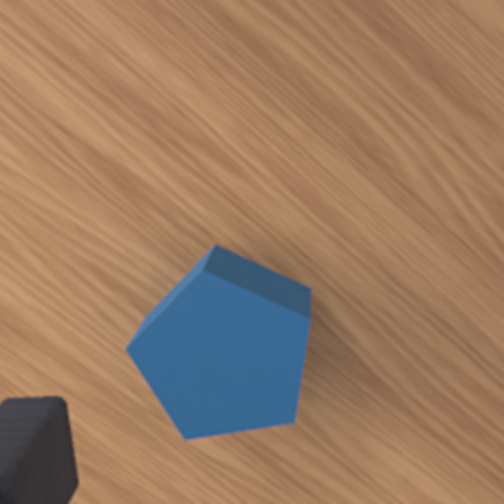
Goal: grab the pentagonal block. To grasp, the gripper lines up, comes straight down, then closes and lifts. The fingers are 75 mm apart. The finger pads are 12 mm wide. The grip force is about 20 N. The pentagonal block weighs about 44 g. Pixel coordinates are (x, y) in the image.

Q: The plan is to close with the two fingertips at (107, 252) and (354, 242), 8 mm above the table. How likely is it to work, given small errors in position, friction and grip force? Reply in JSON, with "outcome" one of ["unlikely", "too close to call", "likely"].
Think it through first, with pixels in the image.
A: Way in: clear.
The fingers overlap it by 17 mm from their tips.
They only catch its edge, so the first finger pushes it aside.
Answer: {"outcome": "unlikely"}
